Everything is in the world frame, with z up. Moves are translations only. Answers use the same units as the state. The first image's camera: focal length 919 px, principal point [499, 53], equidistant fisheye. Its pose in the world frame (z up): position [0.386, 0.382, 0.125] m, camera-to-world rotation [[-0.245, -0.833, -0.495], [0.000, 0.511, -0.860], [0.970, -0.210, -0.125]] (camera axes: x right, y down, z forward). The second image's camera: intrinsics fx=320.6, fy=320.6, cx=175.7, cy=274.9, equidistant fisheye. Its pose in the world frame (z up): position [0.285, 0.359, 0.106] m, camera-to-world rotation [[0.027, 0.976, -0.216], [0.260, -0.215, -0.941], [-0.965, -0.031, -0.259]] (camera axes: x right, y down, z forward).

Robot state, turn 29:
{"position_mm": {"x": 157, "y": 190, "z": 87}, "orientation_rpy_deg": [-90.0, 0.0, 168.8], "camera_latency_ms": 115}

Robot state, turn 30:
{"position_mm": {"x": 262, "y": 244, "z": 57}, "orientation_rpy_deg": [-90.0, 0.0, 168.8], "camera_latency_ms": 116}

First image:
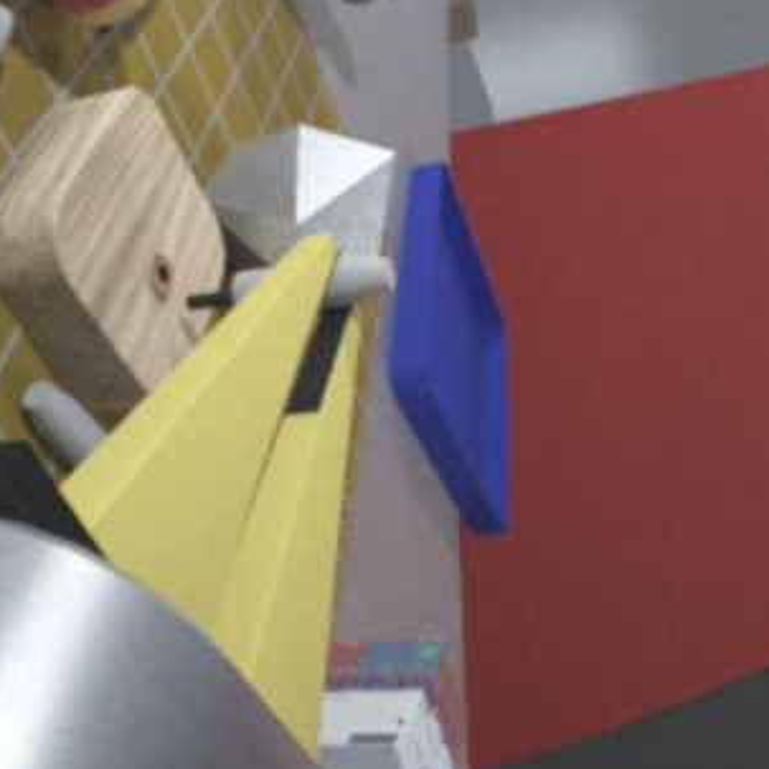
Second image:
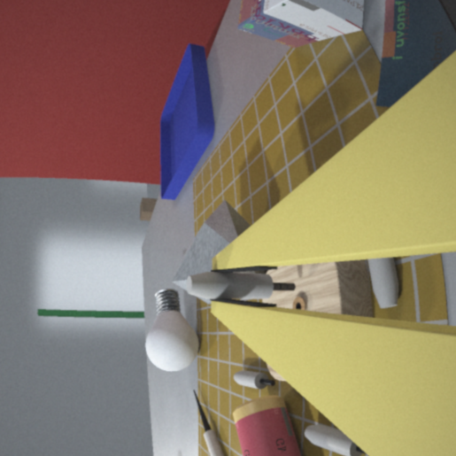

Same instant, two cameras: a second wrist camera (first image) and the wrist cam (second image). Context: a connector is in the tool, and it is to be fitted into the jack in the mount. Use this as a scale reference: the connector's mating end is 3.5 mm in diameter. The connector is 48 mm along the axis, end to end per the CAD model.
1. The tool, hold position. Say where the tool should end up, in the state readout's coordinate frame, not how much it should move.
{"x": 262, "y": 244, "z": 57}
